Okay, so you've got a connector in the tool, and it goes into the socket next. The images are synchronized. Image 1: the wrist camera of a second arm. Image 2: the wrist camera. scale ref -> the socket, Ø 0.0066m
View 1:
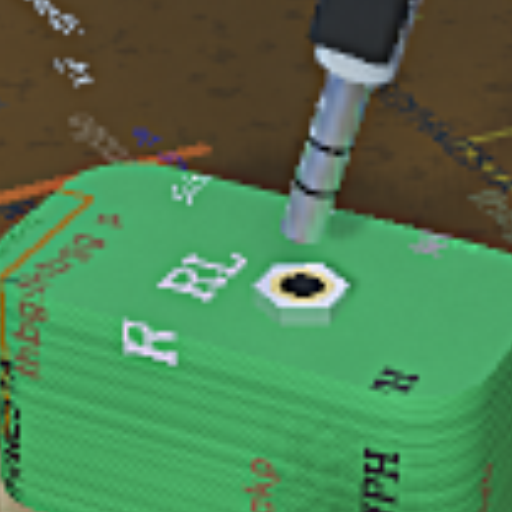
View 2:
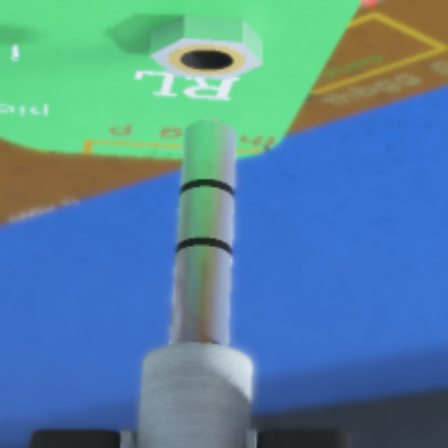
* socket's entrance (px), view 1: [301, 285]
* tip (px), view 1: [299, 236]
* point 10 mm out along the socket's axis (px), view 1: [303, 227]
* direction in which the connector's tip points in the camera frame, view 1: [-0.22, 0.77, 0.60]
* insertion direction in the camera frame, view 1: [0.01, 0.83, 0.56]
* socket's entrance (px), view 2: [206, 59]
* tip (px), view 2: [210, 128]
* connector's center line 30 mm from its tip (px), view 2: [197, 363]
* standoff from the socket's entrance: 8.8 mm
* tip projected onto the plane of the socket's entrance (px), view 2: [212, 61]
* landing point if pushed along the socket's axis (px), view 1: [298, 287]

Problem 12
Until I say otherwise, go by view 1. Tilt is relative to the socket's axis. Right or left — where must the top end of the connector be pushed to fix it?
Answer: It must be pushed to the left.

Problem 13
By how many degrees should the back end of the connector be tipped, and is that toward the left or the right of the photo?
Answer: 14°, toward the left.

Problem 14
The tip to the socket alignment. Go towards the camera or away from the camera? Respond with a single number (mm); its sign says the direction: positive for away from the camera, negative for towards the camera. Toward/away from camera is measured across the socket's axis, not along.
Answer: 0.5

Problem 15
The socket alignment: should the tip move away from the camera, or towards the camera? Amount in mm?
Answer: away, 0.5 mm

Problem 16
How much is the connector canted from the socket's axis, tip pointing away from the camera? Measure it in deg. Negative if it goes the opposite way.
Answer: 3

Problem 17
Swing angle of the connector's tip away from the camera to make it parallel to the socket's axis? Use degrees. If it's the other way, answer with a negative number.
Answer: -3
